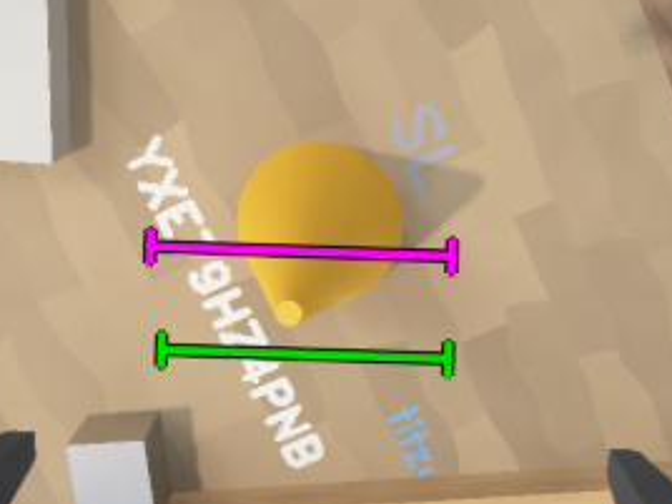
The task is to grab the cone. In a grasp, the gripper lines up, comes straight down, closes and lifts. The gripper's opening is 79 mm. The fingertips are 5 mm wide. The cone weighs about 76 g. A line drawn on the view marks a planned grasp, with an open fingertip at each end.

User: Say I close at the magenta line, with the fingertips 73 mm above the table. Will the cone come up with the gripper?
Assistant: No.
